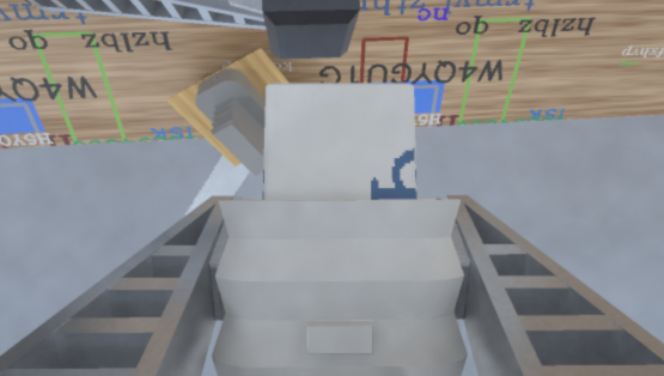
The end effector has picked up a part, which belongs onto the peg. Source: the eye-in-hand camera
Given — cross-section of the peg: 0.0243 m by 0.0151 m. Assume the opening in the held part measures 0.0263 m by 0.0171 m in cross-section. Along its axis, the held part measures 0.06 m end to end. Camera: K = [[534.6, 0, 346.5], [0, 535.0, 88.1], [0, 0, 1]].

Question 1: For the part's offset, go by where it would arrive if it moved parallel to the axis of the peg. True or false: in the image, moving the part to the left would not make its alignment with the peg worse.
True
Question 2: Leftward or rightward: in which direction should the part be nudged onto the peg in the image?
Leftward
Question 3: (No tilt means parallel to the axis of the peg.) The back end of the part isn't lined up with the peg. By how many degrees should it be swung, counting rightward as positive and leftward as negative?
+3°
